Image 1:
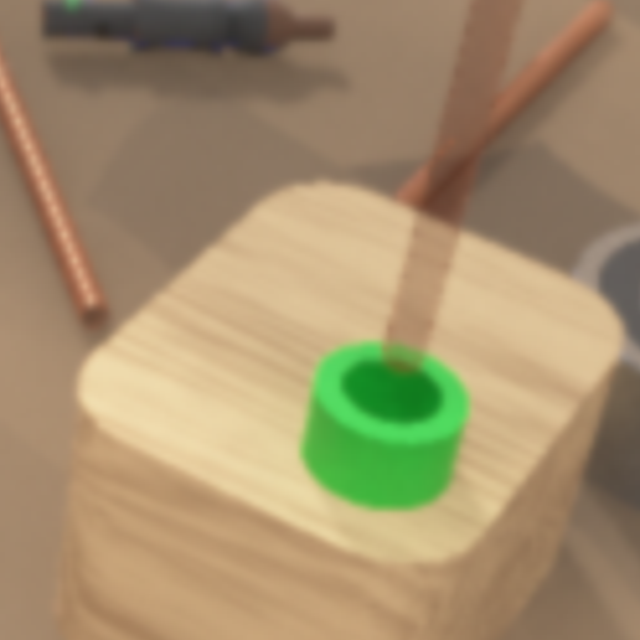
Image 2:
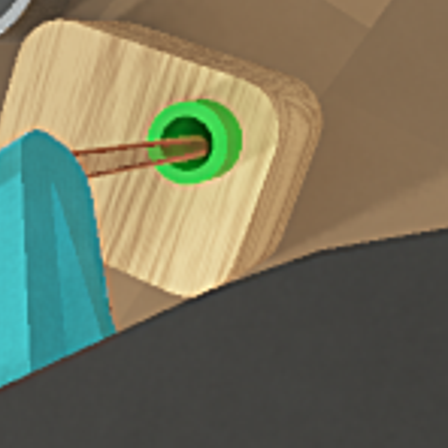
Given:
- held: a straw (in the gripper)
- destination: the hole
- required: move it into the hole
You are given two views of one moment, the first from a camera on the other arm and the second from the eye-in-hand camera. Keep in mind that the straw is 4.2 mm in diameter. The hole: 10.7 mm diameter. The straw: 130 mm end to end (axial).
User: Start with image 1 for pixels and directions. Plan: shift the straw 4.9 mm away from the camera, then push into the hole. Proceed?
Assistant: No. Tilt the straw's tail end 3 deg away from the camera, pivoting on its tip. Then make that move, and guide it straight in.
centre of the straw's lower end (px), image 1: (402, 356)
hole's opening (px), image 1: (392, 390)
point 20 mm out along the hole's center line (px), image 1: (429, 227)
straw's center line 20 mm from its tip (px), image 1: (446, 192)
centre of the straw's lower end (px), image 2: (196, 146)
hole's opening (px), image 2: (186, 143)
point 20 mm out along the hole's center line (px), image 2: (146, 152)
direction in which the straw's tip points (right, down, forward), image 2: [0.48, -0.11, 0.87]
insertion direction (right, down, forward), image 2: [0.53, -0.14, 0.84]
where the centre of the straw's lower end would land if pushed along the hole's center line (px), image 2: (211, 143)
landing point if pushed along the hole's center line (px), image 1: (387, 420)
